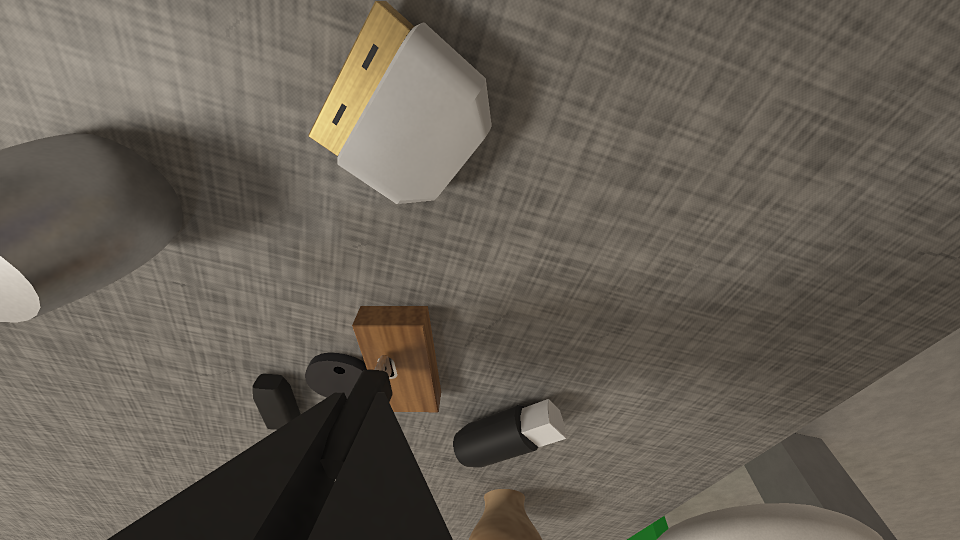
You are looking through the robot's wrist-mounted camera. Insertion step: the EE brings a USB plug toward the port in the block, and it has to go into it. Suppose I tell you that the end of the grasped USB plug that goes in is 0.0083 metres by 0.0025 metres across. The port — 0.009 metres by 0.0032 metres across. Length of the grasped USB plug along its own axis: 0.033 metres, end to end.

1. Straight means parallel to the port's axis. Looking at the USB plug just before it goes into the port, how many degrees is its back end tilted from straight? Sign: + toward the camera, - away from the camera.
+2°
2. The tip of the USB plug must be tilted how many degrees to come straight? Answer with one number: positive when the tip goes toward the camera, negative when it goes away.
+2°
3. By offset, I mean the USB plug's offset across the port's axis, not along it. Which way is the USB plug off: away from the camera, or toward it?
toward
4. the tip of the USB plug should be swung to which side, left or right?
left
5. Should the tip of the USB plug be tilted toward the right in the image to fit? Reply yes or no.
no
